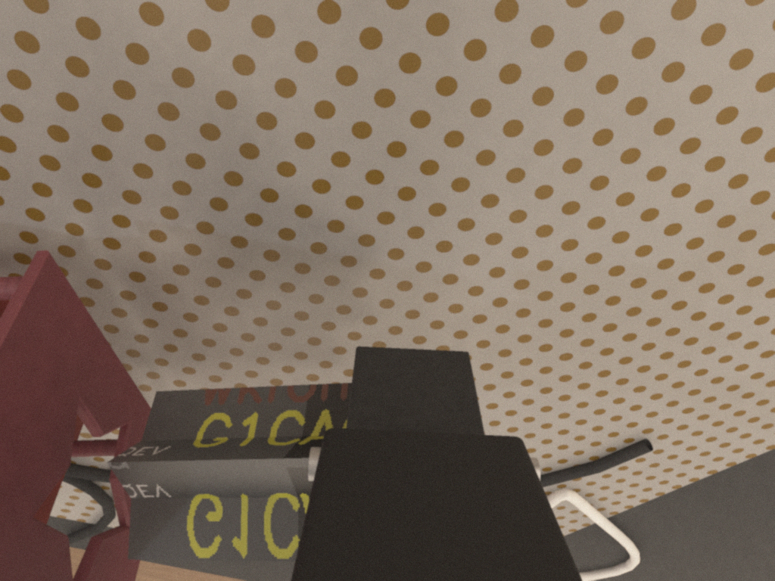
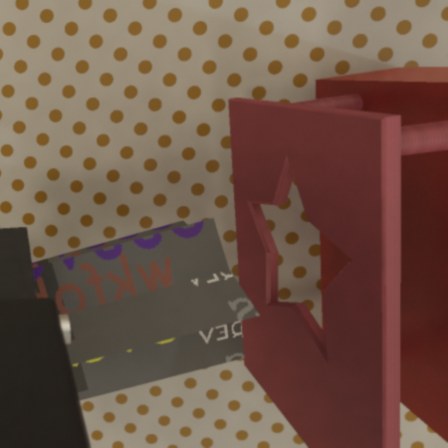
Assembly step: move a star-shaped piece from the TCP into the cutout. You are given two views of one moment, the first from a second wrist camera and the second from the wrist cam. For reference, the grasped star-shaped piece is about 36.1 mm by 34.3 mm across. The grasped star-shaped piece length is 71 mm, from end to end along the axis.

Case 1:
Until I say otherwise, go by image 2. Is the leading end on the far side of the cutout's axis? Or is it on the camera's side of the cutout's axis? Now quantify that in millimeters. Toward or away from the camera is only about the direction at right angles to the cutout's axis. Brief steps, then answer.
Image 2: leading end at (217, 280), cutout at (290, 254)
Image 1: leading end at (157, 473), cutout at (94, 490)
Let g be the gap along the axis, d the offset away from image 2's camera, and s the offset downward in image 2
s ≈ 4.0 mm
In image 2 it looks 16.1 mm out along the axis: 0.92 g + 0.4 d - 0.01 s = 16.1
In image 1 it looks -3.2 mm across the axis (down is positive): -1.0 d = -3.2
Solving: g = 16.2 mm, d = 3.2 mm
Answer: Far side, 3.2 mm

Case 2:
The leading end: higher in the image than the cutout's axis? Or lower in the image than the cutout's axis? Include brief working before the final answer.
Leading end at (217, 280), cutout at (290, 254)
Gap along the axis ≈ 16.2 mm
Pushed straight in, it lands at (288, 272)
Its miss has a component of 17.5 px down in the image
Scale that way ≈ 4.37 px/mm
Offset = 17.5 / 4.37 = 4.0 mm
Answer: Lower

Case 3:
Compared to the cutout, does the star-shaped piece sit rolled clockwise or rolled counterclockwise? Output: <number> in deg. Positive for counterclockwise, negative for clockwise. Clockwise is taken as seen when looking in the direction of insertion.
-18

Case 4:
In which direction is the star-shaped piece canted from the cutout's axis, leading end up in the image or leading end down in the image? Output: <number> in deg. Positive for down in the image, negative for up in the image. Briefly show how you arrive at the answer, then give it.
Leading end at (217, 280)
30 mm back along its center line: (97, 312)
If it were straight, that would be at (92, 293)
The difference has a component of 19.8 px down in the image
At about 4.17 px/mm, that's 19.8 / 4.17 = 4.7 mm
Its rear end leans asin(4.7 / 30) = 9° that way, so its leading end points up in the image
Answer: -9

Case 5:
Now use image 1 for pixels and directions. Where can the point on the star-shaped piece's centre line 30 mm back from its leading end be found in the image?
(279, 471)

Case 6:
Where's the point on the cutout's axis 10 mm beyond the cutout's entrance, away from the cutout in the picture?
(136, 489)

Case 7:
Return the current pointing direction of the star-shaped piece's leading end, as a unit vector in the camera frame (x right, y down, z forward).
[-0.98, 0.07, 0.18]

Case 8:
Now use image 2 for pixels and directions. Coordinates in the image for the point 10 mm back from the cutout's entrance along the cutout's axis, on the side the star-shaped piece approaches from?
(245, 259)

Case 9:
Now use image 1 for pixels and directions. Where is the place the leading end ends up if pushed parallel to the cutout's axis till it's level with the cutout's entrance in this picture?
(87, 475)
